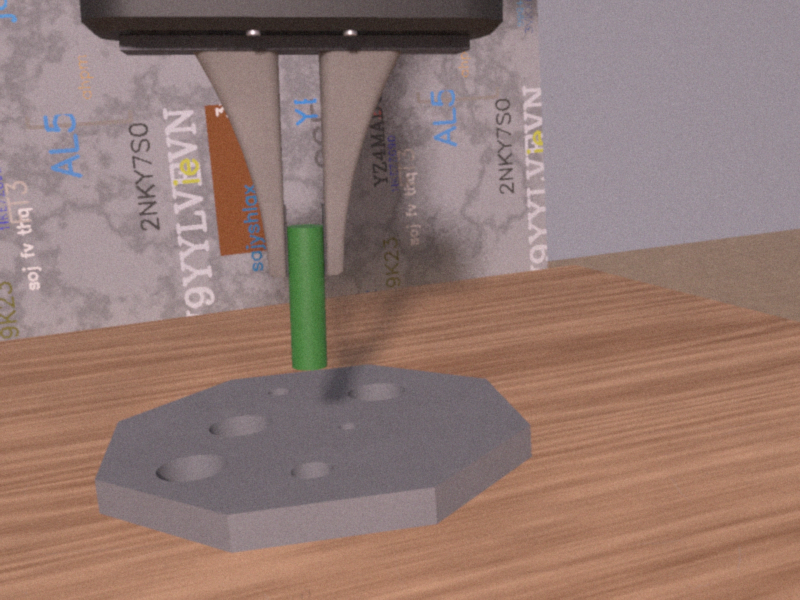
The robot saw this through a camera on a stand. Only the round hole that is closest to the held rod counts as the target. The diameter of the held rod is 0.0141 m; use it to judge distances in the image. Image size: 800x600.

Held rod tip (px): [309, 365]
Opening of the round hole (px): [312, 470]
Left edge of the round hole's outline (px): [290, 472]
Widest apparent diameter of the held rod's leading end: 35 px
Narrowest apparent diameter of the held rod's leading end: 9 px
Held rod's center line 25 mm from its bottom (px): [307, 304]
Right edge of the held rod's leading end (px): [327, 365]
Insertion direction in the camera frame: [0.07, 0.98, 0.19]
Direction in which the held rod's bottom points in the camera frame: [0.02, 0.98, 0.19]
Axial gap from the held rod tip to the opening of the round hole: 43 mm
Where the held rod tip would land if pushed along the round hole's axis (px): [319, 468]
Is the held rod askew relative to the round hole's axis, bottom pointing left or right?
Left
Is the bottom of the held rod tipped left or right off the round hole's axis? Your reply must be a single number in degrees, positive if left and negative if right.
3
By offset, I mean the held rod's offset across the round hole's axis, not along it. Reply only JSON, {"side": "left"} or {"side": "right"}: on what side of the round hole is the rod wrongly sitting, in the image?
{"side": "right"}
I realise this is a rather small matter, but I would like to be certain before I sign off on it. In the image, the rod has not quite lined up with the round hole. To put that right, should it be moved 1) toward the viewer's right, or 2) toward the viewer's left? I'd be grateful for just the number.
2
